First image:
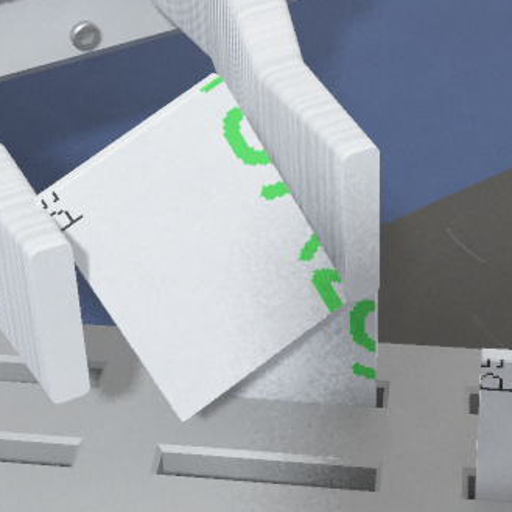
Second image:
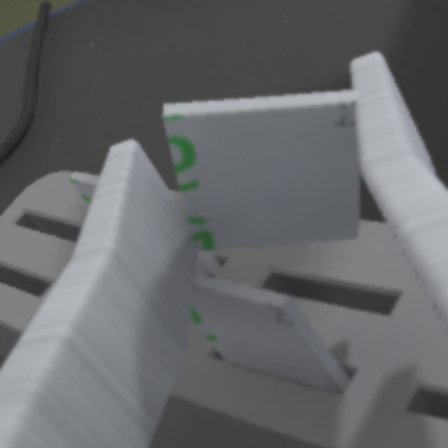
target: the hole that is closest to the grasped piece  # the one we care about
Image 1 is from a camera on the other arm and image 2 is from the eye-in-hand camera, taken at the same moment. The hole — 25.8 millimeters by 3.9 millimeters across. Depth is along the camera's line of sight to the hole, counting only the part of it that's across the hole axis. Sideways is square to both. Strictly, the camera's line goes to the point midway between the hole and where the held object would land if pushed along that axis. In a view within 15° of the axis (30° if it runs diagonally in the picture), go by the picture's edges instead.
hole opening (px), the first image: (265, 467)
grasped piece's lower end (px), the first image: (265, 357)
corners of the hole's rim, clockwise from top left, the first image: (161, 447), (376, 464), (374, 487), (155, 470)
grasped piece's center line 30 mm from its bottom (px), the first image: (135, 151)
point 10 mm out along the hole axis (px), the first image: (263, 402)
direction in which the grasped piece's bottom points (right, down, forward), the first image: [0.49, 0.79, 0.37]
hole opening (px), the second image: (325, 290)
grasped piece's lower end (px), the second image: (276, 240)
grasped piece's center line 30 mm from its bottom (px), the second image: (262, 113)
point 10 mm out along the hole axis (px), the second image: (298, 250)
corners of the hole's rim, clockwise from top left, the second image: (269, 269), (398, 294), (387, 314), (257, 286)
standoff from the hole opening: 1.49 cm
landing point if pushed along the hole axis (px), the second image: (317, 301)
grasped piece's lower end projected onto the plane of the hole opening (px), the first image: (269, 454)

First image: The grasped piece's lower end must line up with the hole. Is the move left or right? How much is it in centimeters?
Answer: left, 0.05 cm

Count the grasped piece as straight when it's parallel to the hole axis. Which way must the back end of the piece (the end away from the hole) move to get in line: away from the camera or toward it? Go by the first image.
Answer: Toward it

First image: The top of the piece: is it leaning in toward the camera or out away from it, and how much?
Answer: Out away from the camera, 4.7 degrees

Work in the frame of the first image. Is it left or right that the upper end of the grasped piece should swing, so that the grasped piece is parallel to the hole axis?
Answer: right

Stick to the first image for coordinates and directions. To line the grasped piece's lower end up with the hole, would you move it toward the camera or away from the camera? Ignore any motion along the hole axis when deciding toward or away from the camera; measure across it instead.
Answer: toward

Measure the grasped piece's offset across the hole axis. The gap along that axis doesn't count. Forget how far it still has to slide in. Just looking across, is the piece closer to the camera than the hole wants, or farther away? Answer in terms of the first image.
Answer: farther away

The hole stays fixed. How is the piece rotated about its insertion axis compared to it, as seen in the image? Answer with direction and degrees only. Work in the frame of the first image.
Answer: counterclockwise 33.8 degrees

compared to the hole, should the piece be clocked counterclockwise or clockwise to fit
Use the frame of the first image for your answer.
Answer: clockwise

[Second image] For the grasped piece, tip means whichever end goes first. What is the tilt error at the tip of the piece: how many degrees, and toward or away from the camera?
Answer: 22.1° away from the camera

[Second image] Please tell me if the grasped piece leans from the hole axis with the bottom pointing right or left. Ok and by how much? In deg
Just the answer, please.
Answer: left, 13.9 degrees

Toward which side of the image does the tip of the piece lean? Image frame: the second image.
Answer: Left
